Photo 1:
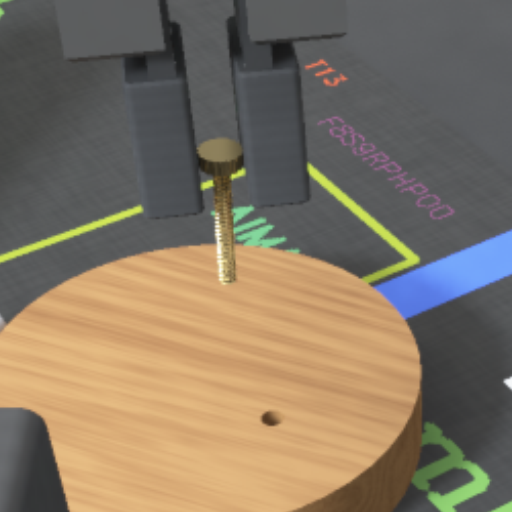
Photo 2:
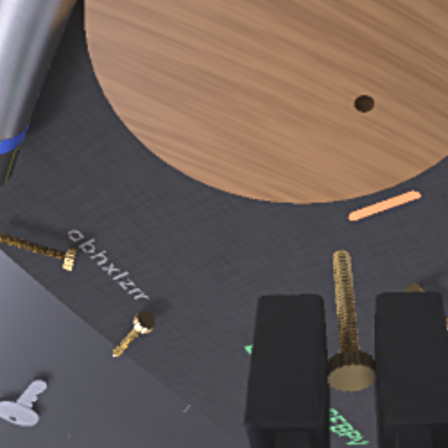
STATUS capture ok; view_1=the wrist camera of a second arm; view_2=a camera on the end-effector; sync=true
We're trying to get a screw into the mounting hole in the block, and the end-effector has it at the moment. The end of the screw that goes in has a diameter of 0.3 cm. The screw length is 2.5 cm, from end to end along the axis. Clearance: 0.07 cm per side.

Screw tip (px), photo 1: (227, 280)
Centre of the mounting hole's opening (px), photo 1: (272, 418)
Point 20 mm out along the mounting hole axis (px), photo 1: (264, 333)
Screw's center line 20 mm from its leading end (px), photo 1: (221, 176)
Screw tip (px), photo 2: (341, 255)
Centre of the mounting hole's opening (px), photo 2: (364, 103)
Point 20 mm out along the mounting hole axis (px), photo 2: (368, 161)
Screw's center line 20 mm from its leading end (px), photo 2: (349, 351)
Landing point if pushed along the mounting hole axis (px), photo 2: (339, 130)
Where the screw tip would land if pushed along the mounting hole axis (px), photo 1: (247, 445)

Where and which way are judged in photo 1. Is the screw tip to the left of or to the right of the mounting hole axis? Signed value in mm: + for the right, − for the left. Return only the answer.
-5.1

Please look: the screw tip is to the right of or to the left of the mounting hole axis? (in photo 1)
Left

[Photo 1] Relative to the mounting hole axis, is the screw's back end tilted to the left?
No

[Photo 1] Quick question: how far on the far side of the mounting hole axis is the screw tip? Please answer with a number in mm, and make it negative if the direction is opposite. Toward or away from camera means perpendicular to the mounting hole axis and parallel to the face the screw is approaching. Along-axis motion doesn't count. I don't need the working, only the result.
-6.8

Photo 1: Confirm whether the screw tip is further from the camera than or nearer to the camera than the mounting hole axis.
Nearer
